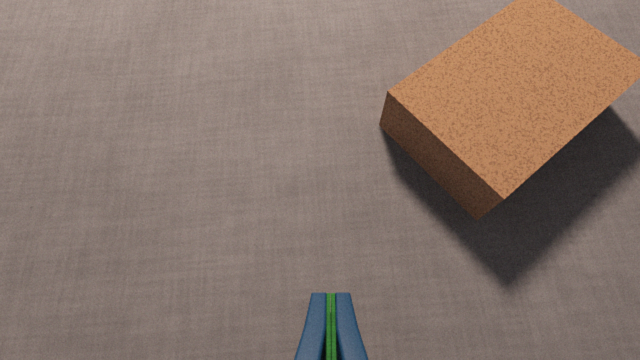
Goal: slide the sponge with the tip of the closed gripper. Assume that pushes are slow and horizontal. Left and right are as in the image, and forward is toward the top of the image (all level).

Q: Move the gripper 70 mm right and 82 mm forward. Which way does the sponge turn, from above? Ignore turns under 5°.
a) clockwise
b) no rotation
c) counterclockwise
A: b

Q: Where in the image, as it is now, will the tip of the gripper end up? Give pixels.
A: (472, 127)
